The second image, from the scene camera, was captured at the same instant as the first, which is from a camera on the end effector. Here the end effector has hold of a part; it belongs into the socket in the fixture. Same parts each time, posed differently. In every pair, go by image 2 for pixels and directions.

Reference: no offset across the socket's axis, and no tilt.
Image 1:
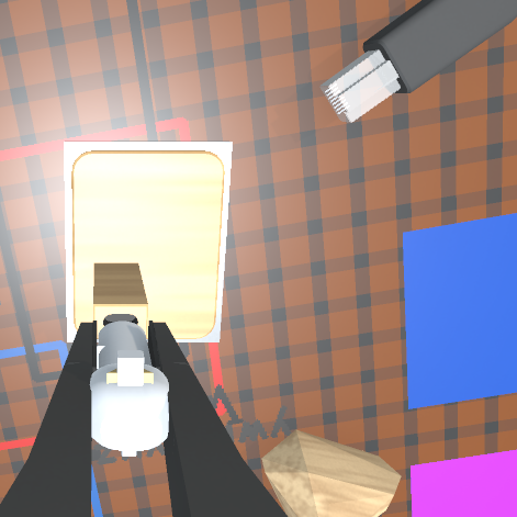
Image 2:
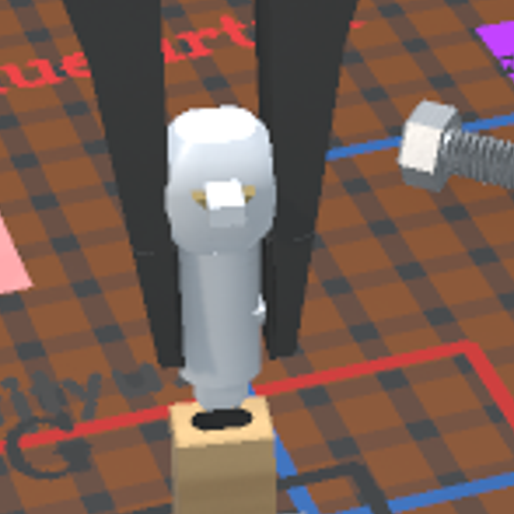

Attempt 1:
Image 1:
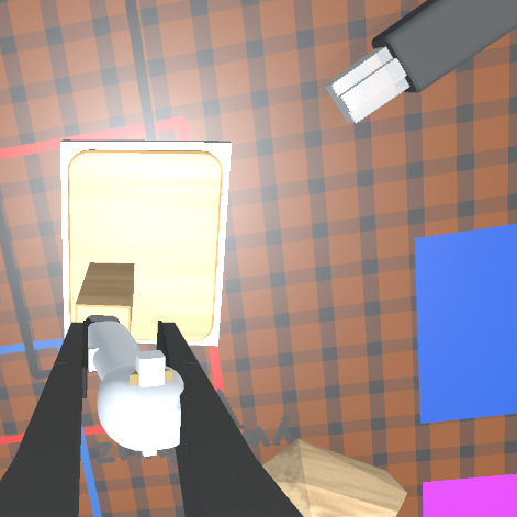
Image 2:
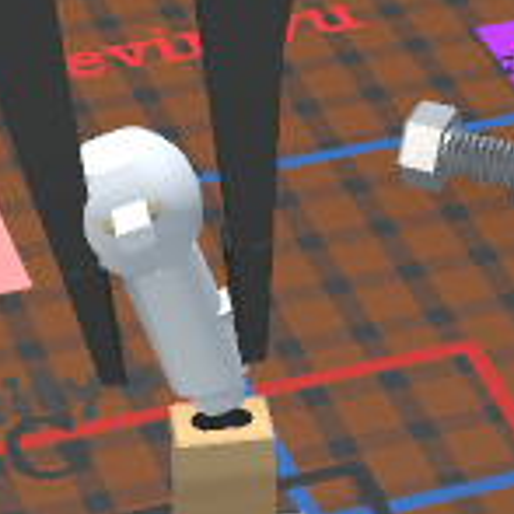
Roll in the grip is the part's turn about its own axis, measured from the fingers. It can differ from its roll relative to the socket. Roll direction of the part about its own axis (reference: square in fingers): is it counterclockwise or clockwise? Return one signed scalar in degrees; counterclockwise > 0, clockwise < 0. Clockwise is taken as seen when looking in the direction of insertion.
0.0
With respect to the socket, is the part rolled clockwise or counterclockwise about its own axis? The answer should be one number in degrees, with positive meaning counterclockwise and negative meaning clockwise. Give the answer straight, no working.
0.0
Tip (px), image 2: x=224, y=406
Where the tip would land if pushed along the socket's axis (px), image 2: x=224, y=419
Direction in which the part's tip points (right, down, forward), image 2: [0.30, 0.66, 0.68]
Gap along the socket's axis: 2 mm

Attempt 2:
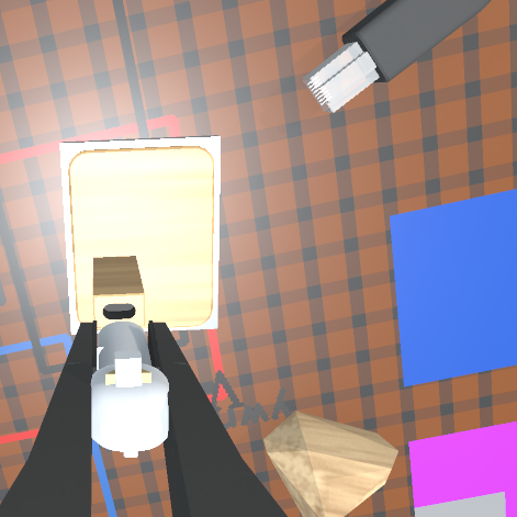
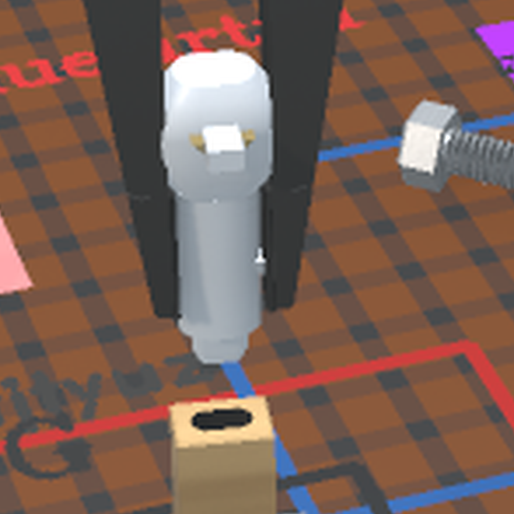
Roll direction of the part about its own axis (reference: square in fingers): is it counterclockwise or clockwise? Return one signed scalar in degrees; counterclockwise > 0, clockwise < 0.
+2.5
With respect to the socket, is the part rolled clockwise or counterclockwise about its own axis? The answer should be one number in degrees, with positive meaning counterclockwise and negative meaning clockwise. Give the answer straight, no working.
0.0
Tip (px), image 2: x=220, y=357
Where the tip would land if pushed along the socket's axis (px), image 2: x=222, y=421
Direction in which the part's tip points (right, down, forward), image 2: [0.00, 0.73, 0.68]
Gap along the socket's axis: 10 mm

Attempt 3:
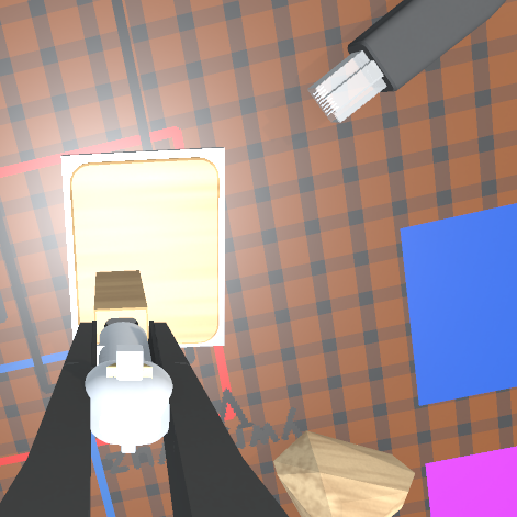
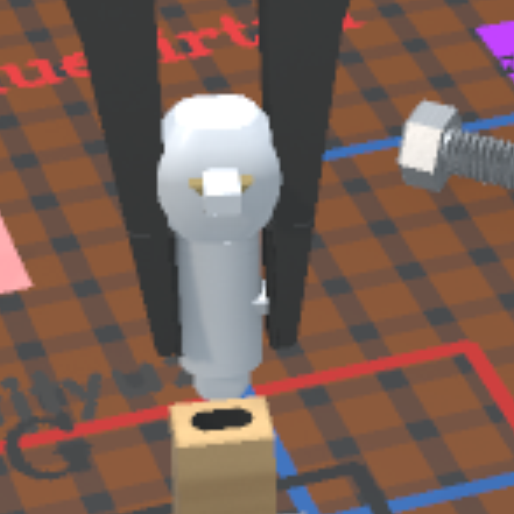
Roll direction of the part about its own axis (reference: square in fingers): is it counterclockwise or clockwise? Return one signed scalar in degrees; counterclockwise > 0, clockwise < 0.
0.0
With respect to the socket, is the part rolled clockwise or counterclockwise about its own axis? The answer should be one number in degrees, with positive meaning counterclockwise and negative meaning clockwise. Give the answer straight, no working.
-2.9
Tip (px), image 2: x=221, y=394
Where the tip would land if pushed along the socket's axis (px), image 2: x=222, y=426
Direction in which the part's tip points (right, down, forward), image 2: [0.00, 0.73, 0.69]
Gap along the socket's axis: 5 mm
